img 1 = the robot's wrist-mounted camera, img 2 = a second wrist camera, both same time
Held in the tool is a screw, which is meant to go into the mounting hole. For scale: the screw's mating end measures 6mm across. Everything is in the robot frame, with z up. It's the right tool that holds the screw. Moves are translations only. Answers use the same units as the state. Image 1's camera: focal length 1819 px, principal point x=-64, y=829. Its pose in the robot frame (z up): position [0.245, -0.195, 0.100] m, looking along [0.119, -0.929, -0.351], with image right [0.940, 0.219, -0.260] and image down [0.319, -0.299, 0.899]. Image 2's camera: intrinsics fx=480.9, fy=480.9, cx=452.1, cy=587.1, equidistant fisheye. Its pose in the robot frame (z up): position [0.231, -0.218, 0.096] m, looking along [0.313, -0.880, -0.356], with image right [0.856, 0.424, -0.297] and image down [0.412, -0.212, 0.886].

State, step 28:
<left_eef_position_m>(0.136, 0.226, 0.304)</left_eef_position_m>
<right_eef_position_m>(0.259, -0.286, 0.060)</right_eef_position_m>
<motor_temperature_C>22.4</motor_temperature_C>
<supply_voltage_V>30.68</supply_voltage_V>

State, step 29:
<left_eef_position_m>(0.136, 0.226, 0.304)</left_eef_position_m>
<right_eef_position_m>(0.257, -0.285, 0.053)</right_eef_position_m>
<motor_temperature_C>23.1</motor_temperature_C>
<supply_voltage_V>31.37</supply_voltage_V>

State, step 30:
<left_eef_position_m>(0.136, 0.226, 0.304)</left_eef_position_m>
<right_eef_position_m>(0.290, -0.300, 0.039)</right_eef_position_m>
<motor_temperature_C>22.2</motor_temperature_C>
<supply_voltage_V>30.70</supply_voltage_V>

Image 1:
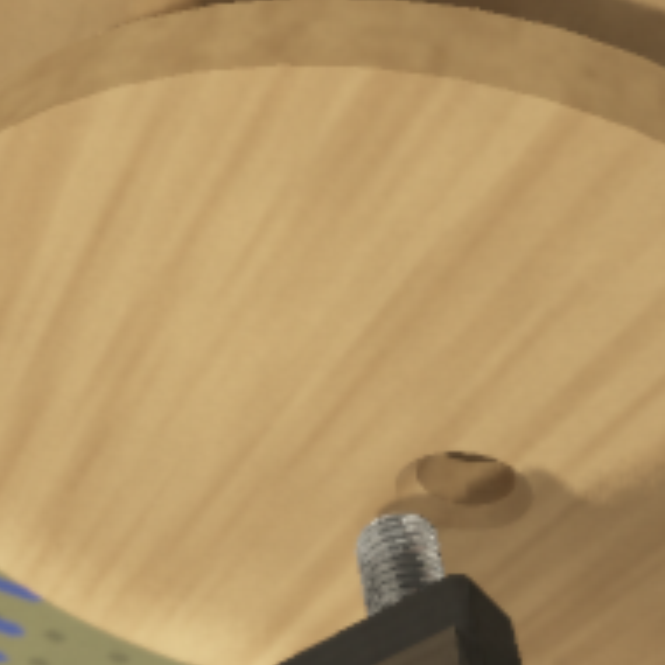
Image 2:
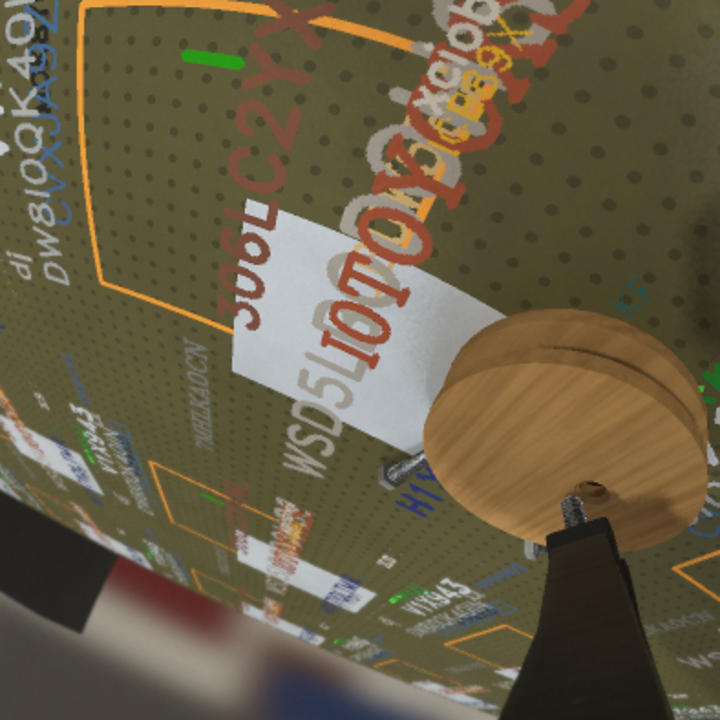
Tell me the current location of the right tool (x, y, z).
(0.290, -0.300, 0.039)
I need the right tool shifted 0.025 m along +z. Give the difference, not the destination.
(0.000, 0.000, 0.025)
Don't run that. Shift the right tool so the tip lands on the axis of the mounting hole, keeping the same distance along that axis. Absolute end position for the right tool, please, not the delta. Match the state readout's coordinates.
(0.293, -0.296, 0.039)
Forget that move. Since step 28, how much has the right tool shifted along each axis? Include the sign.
(0.031, -0.014, -0.021)
